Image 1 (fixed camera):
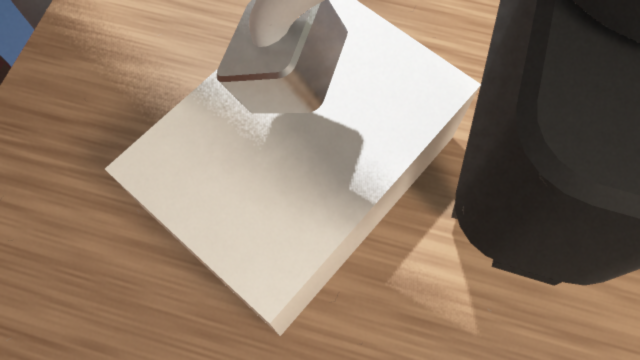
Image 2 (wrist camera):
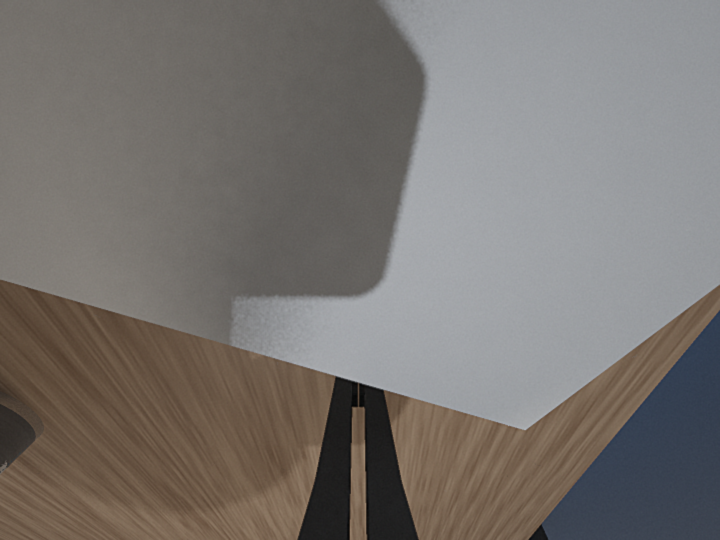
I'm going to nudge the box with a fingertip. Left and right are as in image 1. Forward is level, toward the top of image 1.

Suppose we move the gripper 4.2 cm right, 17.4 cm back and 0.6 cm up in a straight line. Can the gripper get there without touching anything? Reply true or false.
true
